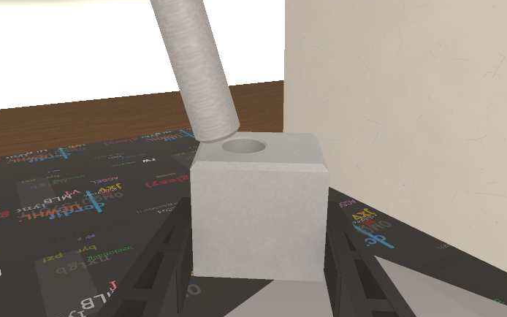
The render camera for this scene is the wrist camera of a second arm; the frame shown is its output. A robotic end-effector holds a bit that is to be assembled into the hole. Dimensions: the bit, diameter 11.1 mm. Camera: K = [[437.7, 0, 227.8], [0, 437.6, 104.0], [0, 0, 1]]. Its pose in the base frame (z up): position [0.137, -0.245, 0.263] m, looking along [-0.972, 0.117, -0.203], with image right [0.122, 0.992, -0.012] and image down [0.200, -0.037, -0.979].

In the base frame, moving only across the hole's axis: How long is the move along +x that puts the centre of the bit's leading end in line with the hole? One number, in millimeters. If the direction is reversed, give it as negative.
-8.8

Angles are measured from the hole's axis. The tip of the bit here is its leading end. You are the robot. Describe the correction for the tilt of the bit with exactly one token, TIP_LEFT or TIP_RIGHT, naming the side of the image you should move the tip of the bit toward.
TIP_LEFT

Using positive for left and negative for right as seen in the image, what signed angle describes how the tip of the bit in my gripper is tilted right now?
-16°

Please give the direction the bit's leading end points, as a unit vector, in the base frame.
[-0.02, 0.27, -0.96]

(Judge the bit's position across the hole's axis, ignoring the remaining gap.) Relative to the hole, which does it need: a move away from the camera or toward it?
away

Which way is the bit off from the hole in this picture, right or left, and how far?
Left, 6.1 mm

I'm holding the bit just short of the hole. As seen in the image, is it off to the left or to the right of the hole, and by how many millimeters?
To the left, 6.1 mm

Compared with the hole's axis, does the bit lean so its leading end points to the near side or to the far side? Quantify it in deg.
0°

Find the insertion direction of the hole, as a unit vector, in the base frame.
[-0.07, 0.00, -1.00]

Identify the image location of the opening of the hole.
(243,144)

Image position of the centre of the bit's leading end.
(218,135)

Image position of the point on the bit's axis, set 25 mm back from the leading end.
(187,33)

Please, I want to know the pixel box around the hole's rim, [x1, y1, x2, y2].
[221, 137, 265, 152]

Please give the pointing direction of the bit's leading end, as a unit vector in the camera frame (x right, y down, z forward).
[0.28, 0.93, 0.25]

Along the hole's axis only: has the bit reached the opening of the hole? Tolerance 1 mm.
no

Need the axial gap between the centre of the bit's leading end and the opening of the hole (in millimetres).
6.0 mm

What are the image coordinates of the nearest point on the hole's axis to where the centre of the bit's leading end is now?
(243,122)

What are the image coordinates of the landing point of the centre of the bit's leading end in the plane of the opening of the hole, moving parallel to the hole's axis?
(219,158)
